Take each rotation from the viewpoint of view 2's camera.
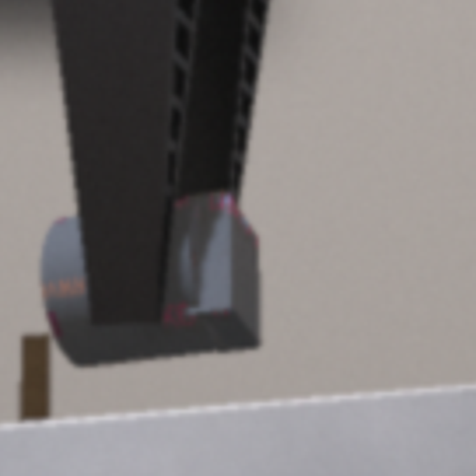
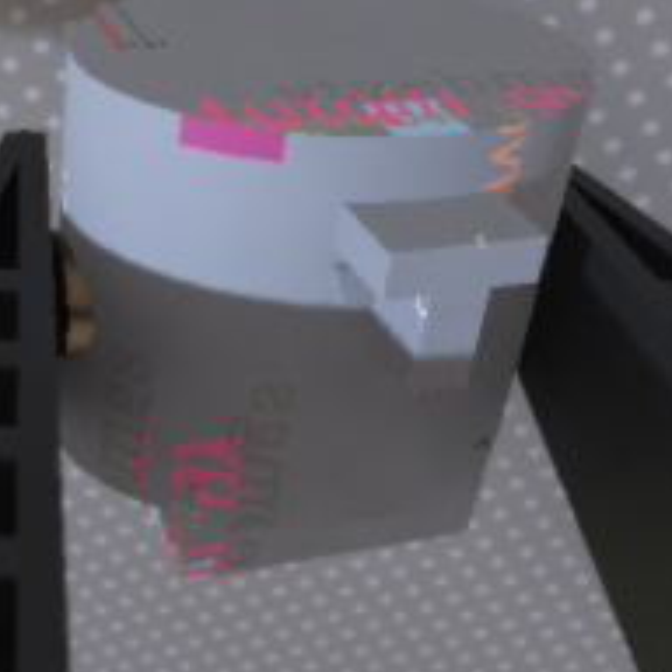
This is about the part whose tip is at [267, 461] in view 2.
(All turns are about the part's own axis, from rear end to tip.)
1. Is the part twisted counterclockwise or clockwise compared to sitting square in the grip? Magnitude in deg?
Counterclockwise, 13.1 deg
